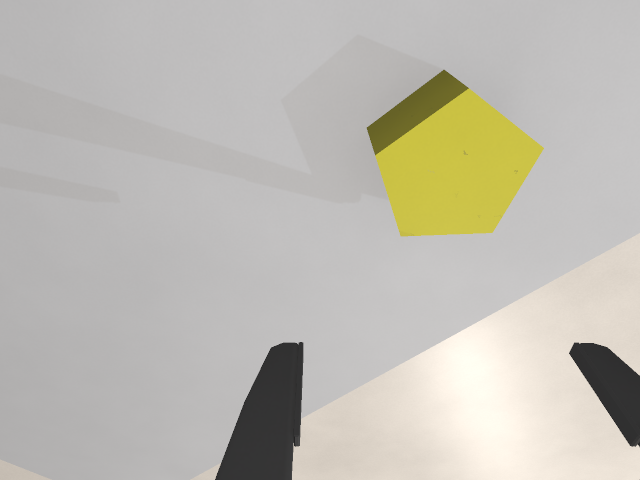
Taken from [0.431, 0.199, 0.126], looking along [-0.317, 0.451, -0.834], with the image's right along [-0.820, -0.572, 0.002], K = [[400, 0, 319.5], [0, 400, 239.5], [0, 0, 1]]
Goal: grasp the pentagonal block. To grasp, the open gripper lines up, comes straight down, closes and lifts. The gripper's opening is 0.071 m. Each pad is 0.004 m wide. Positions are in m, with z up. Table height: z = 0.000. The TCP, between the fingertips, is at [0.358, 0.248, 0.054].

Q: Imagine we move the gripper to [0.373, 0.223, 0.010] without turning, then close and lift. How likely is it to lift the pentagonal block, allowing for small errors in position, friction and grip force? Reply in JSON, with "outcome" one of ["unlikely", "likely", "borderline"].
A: {"outcome": "likely"}

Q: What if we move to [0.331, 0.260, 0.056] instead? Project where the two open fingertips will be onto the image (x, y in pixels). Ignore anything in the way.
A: [357, 411] and [598, 411]

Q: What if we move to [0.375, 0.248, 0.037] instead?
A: [254, 277] and [502, 278]

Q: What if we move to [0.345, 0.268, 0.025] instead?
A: [306, 332] and [505, 332]

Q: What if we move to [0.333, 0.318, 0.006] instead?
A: [268, 373] and [421, 373]

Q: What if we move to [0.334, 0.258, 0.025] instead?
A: [348, 327] and [548, 327]

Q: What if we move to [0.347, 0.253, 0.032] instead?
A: [326, 319] and [544, 319]
